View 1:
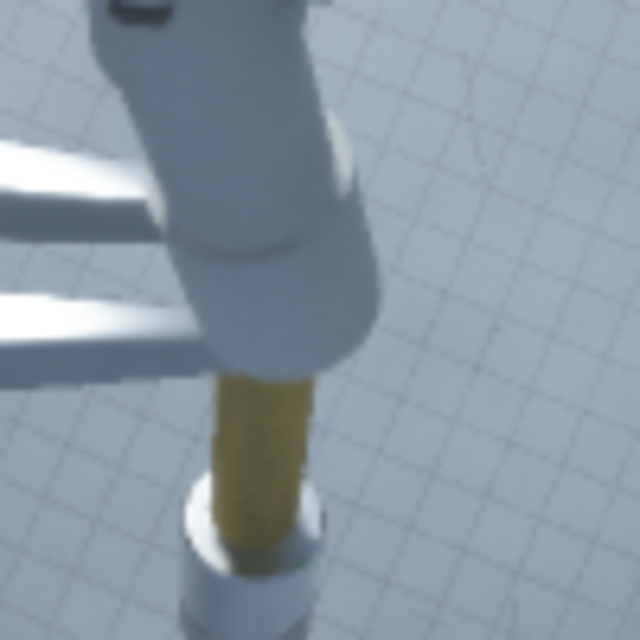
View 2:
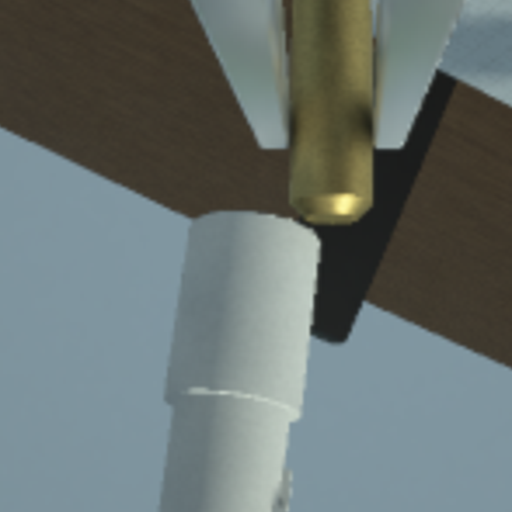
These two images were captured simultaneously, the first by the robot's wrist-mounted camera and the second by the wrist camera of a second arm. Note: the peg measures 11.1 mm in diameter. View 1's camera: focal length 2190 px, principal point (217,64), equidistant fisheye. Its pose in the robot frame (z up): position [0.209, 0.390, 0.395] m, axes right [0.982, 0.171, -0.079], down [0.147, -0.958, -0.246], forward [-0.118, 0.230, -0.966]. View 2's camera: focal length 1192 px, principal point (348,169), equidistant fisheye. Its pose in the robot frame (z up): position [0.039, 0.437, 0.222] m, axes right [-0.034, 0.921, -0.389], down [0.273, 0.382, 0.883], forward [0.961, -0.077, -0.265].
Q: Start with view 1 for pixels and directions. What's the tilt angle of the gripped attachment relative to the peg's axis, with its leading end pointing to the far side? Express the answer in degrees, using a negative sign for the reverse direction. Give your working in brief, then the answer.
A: Leading end at (288,296)
30 mm back along its center line: (235,134)
If it were straight, that would be at (306,111)
The difference has a component of 25.4 px to the near side
At about 9.97 px/mm, that's 25.4 / 9.97 = 2.5 mm
Its back end leans asin(2.5 / 30) = 5° that way, so its leading end points to the far side
Answer: 5

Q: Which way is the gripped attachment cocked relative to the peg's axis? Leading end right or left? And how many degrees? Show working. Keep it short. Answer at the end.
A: Leading end at (288,296)
30 mm back along its center line: (235,134)
If it were straight, that would be at (306,111)
The difference has a component of 68.1 px left
At about 12.2 px/mm, that's 68.1 / 12.2 = 5.6 mm
Its back end leans asin(5.6 / 30) = 11° that way, so its leading end points right
Answer: Right, 11 deg

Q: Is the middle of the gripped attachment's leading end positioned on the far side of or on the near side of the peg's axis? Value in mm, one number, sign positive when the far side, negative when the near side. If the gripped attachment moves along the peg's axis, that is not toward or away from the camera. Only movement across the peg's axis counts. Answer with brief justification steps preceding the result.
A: View 1: leading end at (288,296), peg at (280,213)
View 2: leading end at (254,235), peg at (331,218)
Let g be the gap along the axis, d the offset away from view 1's camera, and s the offset to the right in view 1
s ≈ 1.5 mm
In view 1 it looks -7.8 mm out along the axis: 0.54 g + 0.84 d - 0.01 s = -7.8
In view 2 it looks 2.3 mm out along the axis: 0.98 g - 0.02 d + 0.2 s = 2.3
Solving: g = 1.8 mm, d = -10.4 mm
Answer: -10.4

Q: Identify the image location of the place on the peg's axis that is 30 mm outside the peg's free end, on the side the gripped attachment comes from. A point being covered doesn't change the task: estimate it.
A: (296,23)

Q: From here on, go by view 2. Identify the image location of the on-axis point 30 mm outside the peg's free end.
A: (331,445)

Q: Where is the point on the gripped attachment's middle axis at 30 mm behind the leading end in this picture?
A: (226,454)

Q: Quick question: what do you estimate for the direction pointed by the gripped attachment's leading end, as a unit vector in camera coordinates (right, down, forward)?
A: [0.09, -0.90, 0.42]

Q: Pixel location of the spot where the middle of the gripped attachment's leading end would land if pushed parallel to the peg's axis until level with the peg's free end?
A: (254,221)

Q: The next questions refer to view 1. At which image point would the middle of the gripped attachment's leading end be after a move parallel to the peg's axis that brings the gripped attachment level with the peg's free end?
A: (287,307)

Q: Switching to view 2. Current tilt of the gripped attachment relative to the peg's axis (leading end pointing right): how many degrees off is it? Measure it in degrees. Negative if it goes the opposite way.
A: 6

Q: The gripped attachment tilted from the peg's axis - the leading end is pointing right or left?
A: Right
